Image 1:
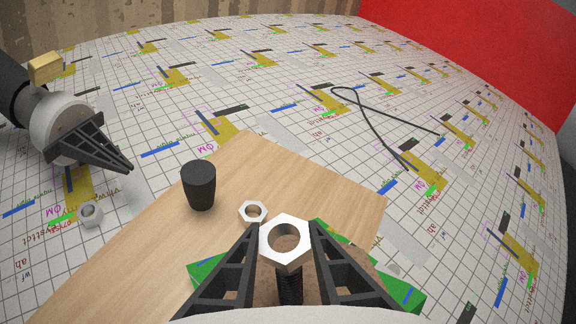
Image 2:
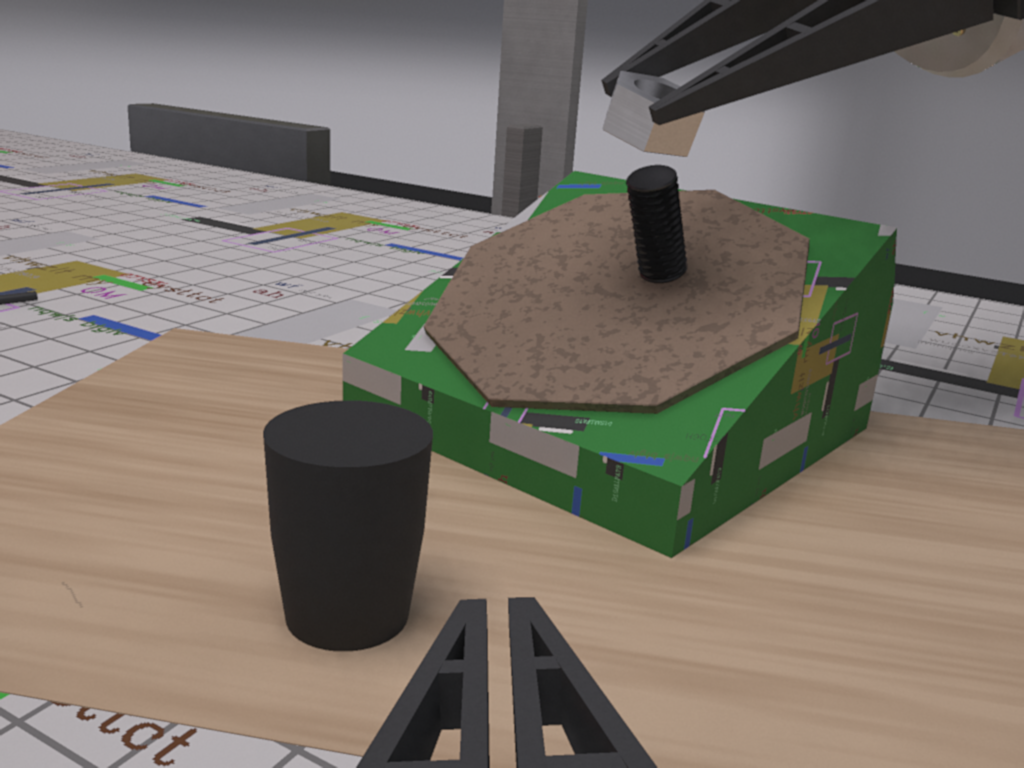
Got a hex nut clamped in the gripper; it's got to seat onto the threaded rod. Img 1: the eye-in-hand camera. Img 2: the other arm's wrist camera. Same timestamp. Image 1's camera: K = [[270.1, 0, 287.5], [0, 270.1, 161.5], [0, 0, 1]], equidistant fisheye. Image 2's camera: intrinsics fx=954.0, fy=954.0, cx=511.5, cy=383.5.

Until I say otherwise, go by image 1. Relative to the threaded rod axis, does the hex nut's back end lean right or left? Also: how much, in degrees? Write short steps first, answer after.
Leading end at (287, 248)
10 mm back along its center line: (284, 240)
If it were straight, that would be at (286, 233)
The difference has a component of 2.2 px left
At about 1.94 px/mm, that's 2.2 / 1.94 = 1.1 mm
Its back end leans asin(1.1 / 10) = 6° that way, so its leading end points right
Answer: left, 6 degrees

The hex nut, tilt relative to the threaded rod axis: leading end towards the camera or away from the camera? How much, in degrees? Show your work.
Leading end at (287, 248)
10 mm back along its center line: (284, 240)
If it were straight, that would be at (286, 233)
The difference has a component of 5.2 px towards the camera
At about 1.16 px/mm, that's 5.2 / 1.16 = 4.5 mm
Its back end leans asin(4.5 / 10) = 27° that way, so its leading end points away from the camera
Answer: away, 27 degrees

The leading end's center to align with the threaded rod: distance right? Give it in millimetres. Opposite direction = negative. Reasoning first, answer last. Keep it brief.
Leading end at (287, 248), threaded rod at (288, 265)
Gap along the axis ≈ 13.0 mm
Pushed straight on, it lands at (288, 265)
Its miss has a component of 0.4 px right
Scale that way ≈ 1.76 px/mm
Offset = 0.4 / 1.76 = 0.2 mm
Answer: -0.2

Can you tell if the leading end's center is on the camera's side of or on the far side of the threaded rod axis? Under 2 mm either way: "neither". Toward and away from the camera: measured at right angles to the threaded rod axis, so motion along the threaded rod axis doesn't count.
neither
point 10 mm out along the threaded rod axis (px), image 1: (287, 252)
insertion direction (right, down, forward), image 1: [0.05, 0.93, 0.37]
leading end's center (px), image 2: (645, 135)
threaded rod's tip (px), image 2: (651, 176)
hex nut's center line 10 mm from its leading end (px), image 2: (657, 103)
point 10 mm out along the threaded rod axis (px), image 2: (647, 145)
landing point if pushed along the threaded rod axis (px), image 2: (650, 175)
